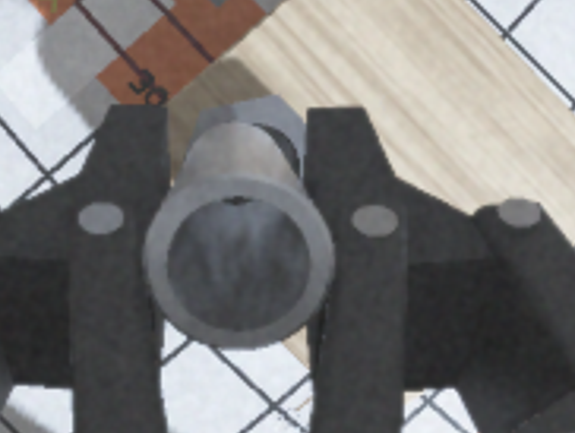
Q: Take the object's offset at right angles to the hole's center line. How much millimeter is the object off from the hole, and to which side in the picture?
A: 3.6 mm to the left
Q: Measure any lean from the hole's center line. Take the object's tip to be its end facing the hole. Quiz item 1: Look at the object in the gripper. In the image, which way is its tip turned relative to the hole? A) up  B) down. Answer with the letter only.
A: A
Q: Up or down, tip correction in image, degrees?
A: Down 3°
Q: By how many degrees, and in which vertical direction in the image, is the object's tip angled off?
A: 3° up
